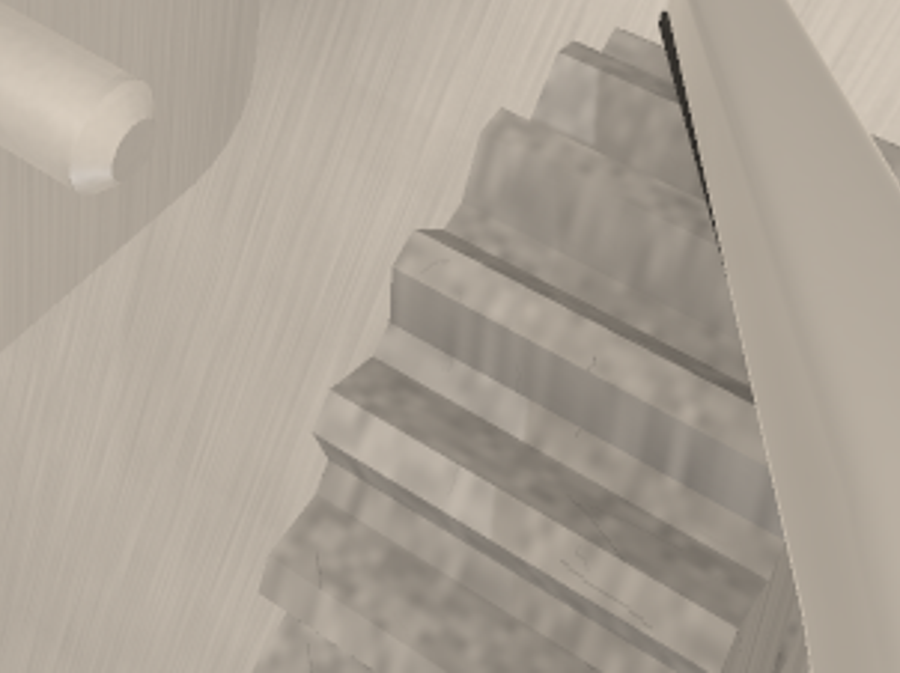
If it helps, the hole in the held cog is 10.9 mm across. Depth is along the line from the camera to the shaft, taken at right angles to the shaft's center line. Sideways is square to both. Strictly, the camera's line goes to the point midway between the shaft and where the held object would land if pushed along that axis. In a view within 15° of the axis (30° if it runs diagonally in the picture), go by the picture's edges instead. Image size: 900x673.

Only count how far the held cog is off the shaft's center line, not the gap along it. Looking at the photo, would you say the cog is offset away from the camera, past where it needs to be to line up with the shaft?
Yes

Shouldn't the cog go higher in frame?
Yes

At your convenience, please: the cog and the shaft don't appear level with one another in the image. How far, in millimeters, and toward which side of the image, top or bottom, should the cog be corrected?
Toward the top, 2 mm
